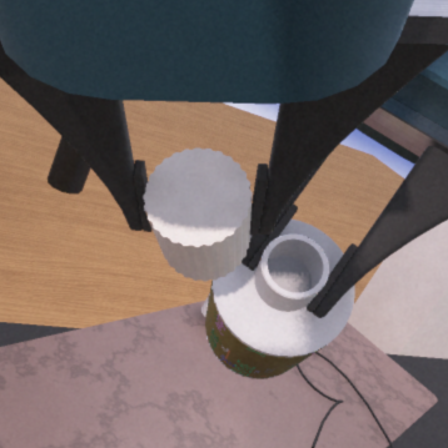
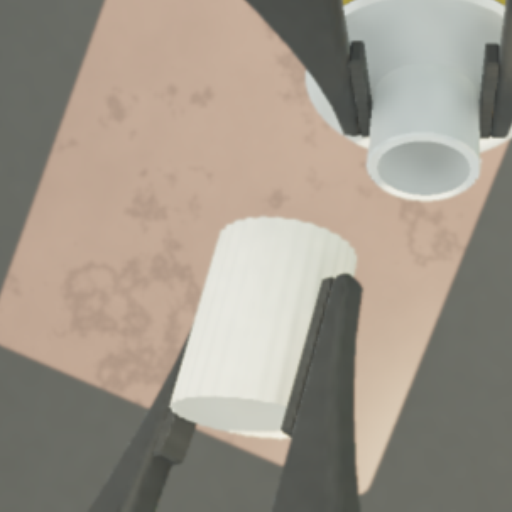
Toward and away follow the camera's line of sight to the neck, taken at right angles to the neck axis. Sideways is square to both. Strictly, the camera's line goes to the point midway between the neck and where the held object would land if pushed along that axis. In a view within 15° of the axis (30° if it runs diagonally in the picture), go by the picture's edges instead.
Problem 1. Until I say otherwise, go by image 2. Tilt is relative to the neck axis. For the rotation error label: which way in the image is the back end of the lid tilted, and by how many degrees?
Left, 3°

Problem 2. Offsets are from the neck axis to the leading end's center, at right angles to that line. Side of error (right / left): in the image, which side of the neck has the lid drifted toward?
Left

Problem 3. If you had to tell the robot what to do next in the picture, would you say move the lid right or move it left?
I'd say move it right.

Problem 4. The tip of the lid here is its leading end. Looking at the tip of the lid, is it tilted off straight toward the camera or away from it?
Toward

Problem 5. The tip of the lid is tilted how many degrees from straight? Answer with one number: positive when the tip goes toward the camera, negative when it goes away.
+4°

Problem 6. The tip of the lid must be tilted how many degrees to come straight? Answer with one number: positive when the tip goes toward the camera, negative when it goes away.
-4°

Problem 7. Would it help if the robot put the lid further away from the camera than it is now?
No

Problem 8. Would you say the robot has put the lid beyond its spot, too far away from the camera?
Yes
